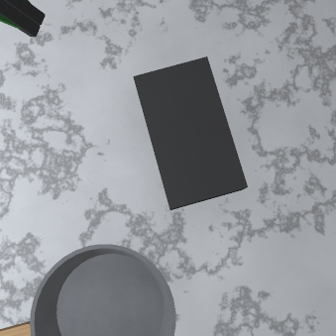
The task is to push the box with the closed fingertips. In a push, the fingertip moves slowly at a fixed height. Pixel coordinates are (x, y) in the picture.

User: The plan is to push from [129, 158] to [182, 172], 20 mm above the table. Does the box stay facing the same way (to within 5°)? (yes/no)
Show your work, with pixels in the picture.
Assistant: In the picture, it goes mostly right.
The center of mass is at [188, 134].
The push's line passes below the center of mass.
Pushing right, below the center of mass, turns it counterclockwise.
Answer: no
